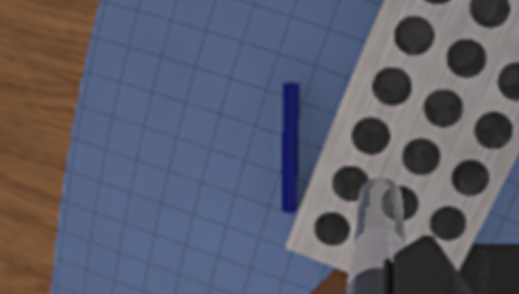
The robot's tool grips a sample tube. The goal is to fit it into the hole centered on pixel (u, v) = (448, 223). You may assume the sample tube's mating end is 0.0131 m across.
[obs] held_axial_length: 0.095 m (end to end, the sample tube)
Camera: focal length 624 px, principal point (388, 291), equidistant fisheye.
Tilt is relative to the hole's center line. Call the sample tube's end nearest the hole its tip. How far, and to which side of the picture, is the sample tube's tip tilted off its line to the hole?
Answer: 3° to the left
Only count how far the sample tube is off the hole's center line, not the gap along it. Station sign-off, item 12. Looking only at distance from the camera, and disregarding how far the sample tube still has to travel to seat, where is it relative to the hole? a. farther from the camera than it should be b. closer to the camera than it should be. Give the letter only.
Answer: b
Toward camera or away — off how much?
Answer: 36 mm toward the camera.
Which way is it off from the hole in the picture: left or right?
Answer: Left
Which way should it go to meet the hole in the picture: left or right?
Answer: Right
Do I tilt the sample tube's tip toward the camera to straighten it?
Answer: Yes.
